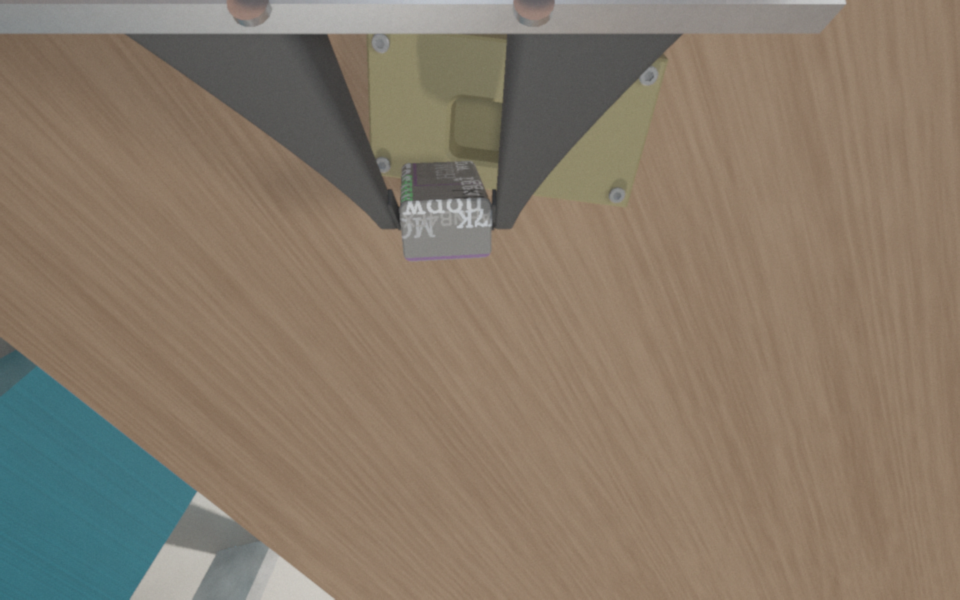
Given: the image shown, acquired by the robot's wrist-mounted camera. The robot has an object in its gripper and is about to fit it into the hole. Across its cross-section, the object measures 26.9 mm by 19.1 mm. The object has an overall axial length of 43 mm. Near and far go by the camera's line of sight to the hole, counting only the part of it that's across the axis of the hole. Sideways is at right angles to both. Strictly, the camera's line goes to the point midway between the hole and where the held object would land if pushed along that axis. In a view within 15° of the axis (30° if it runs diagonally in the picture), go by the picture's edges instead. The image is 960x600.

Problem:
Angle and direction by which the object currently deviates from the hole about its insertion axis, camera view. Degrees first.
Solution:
6° counterclockwise
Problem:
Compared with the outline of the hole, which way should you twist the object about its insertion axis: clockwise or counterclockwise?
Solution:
Twist it clockwise.
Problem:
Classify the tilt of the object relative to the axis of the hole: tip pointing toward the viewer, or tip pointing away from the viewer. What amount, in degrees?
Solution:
10 degrees away
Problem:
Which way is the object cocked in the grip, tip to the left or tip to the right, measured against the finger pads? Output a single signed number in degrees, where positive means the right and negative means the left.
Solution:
-7
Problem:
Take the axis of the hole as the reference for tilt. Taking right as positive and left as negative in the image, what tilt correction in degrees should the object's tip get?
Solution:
10°
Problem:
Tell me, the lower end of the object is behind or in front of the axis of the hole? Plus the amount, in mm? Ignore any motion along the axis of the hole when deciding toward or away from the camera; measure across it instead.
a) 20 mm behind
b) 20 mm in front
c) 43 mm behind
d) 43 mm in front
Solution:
a
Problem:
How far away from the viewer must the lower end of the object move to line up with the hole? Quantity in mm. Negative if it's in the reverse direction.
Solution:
-20
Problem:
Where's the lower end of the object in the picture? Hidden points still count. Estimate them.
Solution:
(439, 187)
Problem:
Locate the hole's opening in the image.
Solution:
(489, 133)
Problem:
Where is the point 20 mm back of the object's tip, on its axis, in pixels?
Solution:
(442, 205)
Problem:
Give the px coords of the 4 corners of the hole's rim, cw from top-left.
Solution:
(451, 97), (535, 107), (526, 168), (447, 158)
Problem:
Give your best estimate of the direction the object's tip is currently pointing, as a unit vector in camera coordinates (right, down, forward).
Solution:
[-0.12, -0.49, 0.87]
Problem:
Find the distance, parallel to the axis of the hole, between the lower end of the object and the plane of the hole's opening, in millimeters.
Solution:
16 mm
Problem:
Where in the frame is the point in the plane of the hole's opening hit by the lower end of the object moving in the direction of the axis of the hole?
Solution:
(446, 171)
